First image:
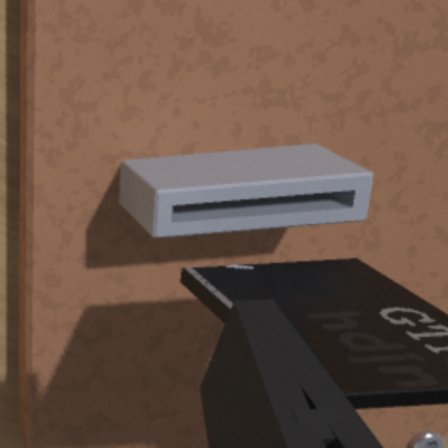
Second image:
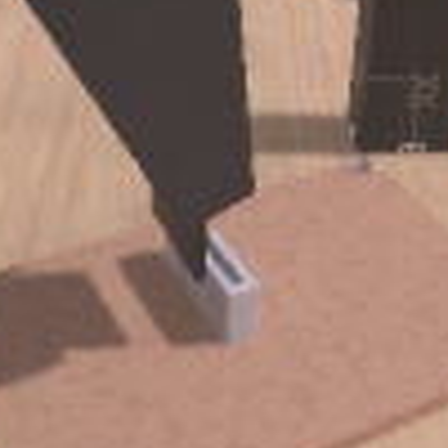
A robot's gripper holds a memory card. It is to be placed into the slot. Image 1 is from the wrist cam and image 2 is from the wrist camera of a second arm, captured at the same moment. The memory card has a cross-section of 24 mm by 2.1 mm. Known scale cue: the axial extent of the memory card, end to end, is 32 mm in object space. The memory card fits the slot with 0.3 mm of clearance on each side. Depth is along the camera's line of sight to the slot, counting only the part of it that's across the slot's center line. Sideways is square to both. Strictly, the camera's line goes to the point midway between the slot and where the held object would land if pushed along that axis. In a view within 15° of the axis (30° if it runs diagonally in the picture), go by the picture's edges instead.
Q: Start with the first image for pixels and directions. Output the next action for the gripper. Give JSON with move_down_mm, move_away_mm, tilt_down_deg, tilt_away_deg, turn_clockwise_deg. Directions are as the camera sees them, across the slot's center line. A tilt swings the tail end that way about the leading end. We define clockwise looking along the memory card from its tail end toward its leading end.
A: {"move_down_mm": -6.2, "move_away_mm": -4.8, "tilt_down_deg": 2, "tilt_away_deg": -2, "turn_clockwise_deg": -3}
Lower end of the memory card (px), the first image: (267, 269)
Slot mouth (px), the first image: (262, 206)
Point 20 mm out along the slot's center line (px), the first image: (348, 267)
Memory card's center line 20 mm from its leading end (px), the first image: (362, 340)
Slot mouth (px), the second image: (210, 246)
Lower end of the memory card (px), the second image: (176, 242)
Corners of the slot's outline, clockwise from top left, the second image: (179, 215), (189, 211), (244, 281), (232, 285)
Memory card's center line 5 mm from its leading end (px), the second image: (176, 224)
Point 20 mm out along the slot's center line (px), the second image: (212, 170)
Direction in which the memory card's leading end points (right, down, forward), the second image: [-0.04, 0.83, 0.56]
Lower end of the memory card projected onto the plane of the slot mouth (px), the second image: (176, 256)
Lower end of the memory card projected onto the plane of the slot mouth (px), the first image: (253, 258)
